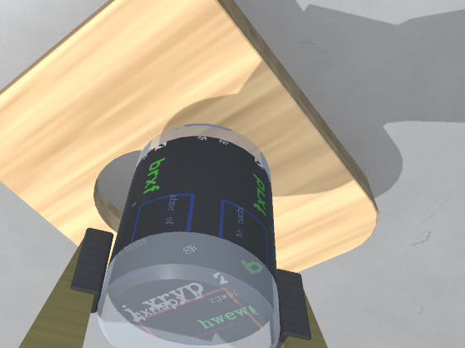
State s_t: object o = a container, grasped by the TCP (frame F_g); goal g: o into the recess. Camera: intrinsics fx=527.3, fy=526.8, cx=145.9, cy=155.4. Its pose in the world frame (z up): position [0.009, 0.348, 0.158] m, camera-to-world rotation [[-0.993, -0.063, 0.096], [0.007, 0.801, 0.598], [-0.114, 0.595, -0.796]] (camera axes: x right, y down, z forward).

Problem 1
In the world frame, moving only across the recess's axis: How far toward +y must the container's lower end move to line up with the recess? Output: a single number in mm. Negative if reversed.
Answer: 20

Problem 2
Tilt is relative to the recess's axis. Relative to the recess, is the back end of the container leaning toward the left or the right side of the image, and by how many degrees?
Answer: Toward the left side, 2 degrees

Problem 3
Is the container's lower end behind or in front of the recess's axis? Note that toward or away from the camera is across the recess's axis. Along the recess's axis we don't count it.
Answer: in front

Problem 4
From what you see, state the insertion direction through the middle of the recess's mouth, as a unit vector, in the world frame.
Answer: [0.00, 0.00, -1.00]

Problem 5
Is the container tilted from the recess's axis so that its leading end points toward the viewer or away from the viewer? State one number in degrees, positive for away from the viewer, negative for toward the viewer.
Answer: 0

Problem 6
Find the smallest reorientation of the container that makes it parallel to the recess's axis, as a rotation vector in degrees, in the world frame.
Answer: [0, -2, 0]
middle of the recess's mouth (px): (157, 201)
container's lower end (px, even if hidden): (202, 175)
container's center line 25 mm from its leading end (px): (195, 236)
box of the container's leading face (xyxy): [143, 125, 263, 219]
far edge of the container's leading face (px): (196, 219)
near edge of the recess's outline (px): (161, 149)
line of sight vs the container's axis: 38°
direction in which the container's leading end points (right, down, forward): [0.15, -0.59, 0.79]
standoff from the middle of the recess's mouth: 10 mm
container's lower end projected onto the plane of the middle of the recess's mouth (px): (203, 154)
